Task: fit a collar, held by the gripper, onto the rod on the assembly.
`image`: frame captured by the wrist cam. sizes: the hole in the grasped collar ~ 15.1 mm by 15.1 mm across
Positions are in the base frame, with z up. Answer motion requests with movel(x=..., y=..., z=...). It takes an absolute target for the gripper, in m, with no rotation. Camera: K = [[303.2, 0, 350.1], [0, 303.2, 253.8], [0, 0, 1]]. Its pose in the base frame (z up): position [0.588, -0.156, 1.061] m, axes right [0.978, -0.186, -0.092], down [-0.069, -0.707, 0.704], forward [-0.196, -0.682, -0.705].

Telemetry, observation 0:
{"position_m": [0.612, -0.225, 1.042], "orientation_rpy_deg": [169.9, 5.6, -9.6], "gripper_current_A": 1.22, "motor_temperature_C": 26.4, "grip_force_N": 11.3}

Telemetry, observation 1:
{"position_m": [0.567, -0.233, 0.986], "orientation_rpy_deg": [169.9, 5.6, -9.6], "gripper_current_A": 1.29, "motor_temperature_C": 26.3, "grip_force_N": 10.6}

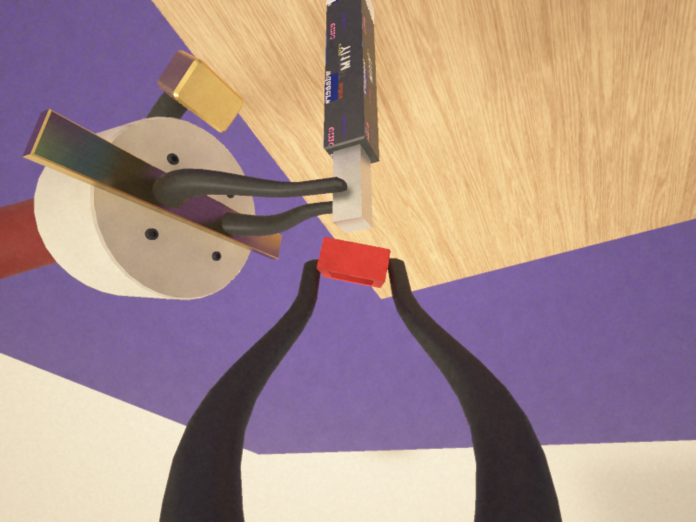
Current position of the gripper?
[0.567, -0.233, 0.986]
